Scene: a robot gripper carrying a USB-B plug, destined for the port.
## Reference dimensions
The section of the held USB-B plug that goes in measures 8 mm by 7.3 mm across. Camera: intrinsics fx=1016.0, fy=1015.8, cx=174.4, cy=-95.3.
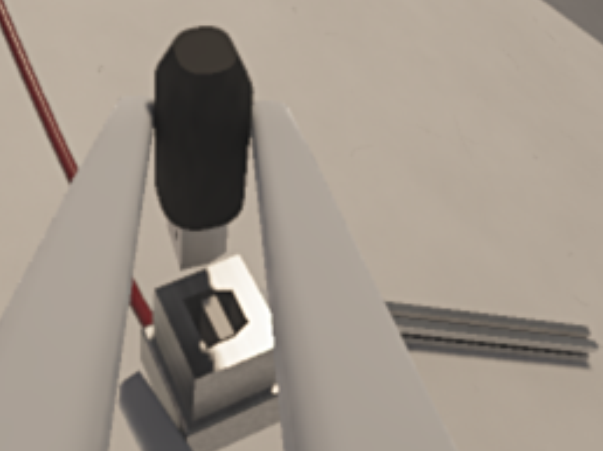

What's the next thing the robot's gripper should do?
Twist the USB-B plug 9.0 deg counterclockwise, as seen from its tail end. Shift the USB-B plug 3.9 mm right and 7.9 mm to the near side. Then slide it straight in.
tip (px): [197, 242]
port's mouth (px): [218, 314]
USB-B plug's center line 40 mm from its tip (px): [204, 54]
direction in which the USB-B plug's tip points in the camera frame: [-0.01, 0.79, 0.61]
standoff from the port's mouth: 5.4 mm
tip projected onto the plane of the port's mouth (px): [195, 262]
